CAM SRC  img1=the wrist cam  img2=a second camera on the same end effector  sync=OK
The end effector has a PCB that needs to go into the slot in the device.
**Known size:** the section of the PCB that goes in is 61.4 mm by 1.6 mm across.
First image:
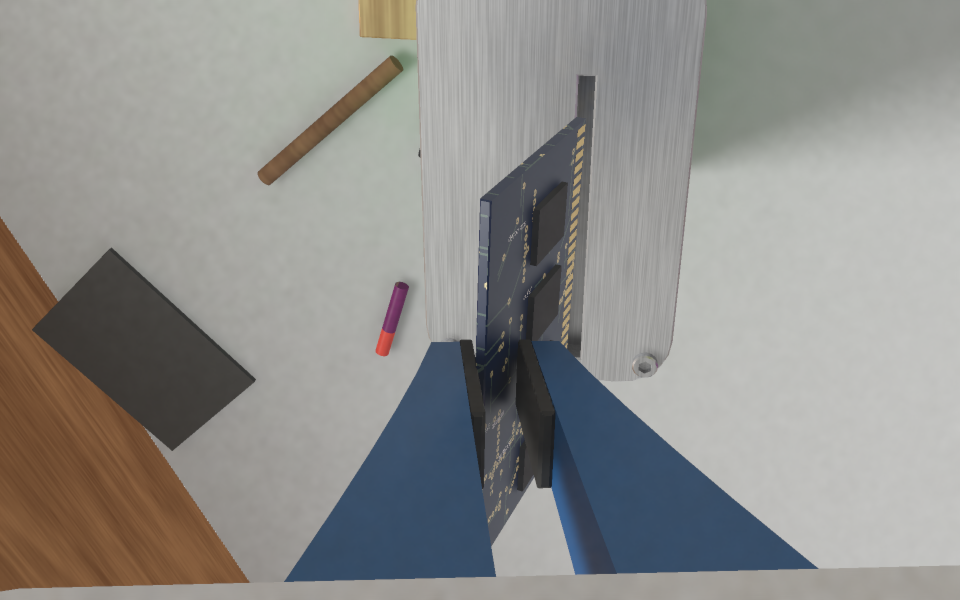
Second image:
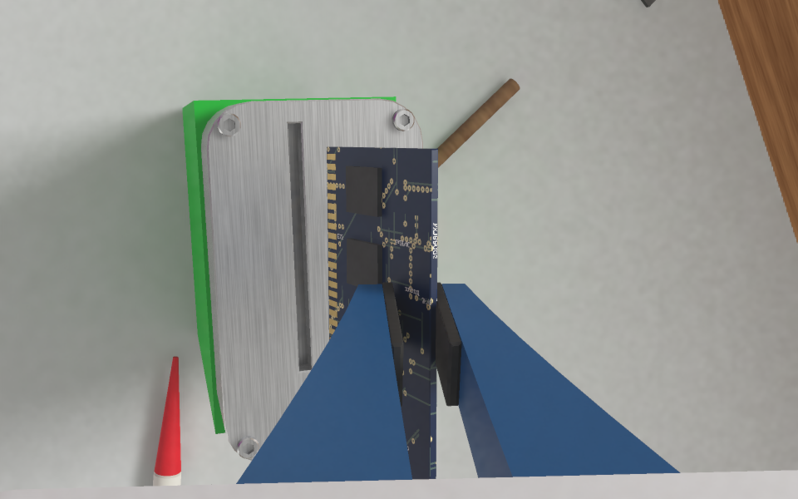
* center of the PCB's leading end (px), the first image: (567, 290)
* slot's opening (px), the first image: (579, 227)
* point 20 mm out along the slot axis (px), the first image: (573, 269)
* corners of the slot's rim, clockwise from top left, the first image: (578, 76), (595, 76), (580, 358), (565, 357)
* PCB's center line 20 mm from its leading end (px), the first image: (524, 345)
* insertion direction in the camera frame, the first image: [0.15, -0.45, 0.88]
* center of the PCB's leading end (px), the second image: (331, 295)
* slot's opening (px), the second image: (300, 250)
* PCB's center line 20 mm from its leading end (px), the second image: (381, 313)
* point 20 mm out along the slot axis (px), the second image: (315, 263)
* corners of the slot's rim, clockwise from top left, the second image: (287, 123), (300, 123), (311, 370), (299, 371)
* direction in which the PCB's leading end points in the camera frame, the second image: [-0.53, -0.11, 0.84]
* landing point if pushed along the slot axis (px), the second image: (301, 265)
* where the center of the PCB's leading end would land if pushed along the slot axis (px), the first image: (579, 210)
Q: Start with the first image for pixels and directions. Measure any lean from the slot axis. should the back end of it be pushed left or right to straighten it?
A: right
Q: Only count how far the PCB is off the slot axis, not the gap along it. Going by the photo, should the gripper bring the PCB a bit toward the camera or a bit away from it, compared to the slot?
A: A bit away from the camera, 3.9 mm.
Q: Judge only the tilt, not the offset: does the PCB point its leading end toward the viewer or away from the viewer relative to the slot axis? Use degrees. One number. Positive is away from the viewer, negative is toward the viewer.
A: -2
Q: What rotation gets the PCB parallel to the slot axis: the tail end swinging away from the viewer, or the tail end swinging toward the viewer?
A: toward
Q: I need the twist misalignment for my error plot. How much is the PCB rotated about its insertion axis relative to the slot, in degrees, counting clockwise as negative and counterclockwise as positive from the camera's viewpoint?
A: -2°
